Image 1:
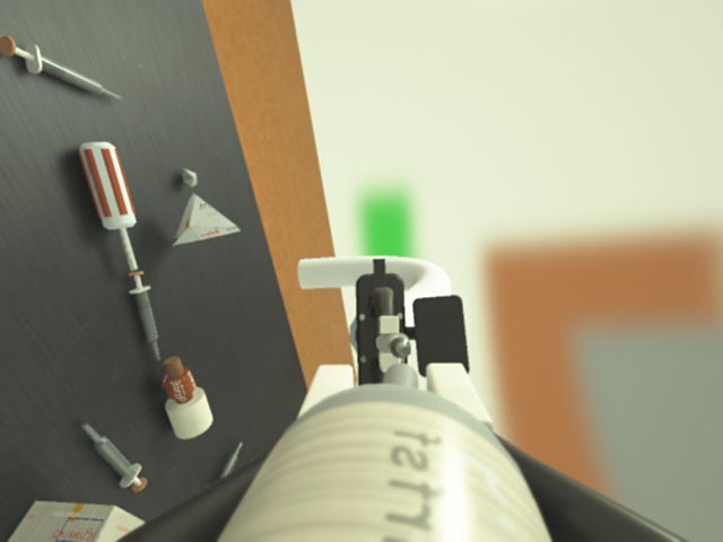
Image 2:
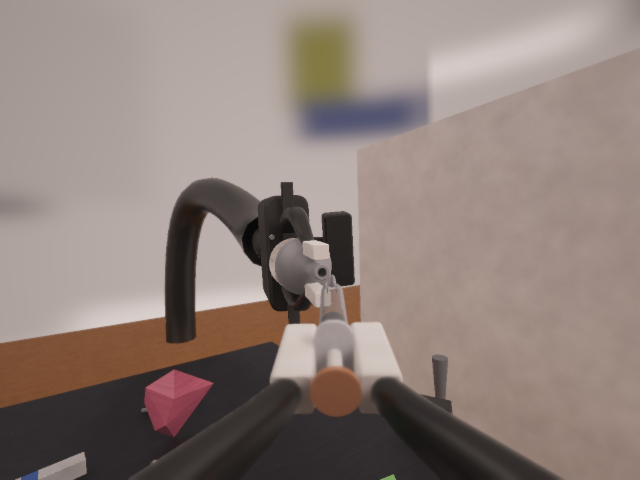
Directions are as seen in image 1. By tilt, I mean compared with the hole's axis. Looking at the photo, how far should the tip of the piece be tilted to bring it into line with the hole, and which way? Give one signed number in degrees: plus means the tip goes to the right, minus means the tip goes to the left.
-7°
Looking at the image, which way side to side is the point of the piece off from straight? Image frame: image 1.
Right
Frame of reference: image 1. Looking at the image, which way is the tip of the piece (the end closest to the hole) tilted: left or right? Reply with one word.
right
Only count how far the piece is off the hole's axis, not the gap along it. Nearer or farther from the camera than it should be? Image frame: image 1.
farther
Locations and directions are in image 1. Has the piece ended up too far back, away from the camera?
Yes
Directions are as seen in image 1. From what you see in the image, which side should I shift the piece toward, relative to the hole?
The left
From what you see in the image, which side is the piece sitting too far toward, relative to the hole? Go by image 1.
The right
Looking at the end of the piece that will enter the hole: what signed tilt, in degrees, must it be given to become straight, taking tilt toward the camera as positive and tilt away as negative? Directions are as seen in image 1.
-20°
